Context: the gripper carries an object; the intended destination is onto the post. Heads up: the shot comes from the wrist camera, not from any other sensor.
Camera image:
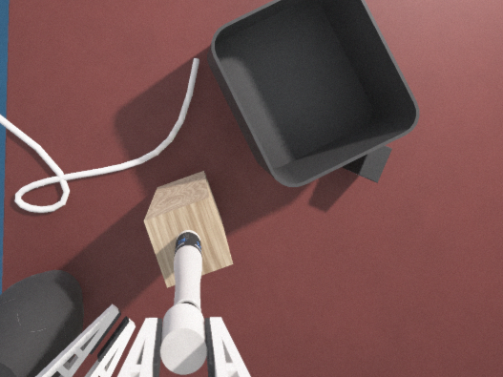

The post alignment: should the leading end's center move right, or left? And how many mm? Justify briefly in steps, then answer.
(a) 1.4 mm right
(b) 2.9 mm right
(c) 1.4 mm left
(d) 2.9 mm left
Leading end at x=183, y=323, post at x=186, y=313
Gap along the axis ≈ 7.6 mm
Pushed straight on, it lands at x=183, y=313
Its miss has a component of 3.1 px left
Scale that way ≈ 2.26 px/mm
Offset = 3.1 / 2.26 = 1.4 mm
So: a
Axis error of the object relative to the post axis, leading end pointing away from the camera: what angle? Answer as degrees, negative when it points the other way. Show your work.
If it were straight, the object would be seen about 30° from end-on
It's seen about 32° from end-on
Its rear end leans 32 - 30 = 2° away from the camera, so its leading end points towards the camera
So: -2
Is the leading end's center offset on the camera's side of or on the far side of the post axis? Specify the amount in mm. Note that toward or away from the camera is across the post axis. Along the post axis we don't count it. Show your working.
Leading end at x=183, y=323, post at x=186, y=313
Gap along the axis ≈ 7.6 mm
Pushed straight on, it lands at x=183, y=313
Its miss has a component of 0.7 px away from the camera
Scale that way ≈ 2.3 px/mm
Offset = 0.7 / 2.3 = 0.3 mm
So: far side, 0.3 mm
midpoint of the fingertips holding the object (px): x=183, y=328
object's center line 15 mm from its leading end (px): x=183, y=348
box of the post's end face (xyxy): [173, 299, 200, 327]
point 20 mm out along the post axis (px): x=186, y=342
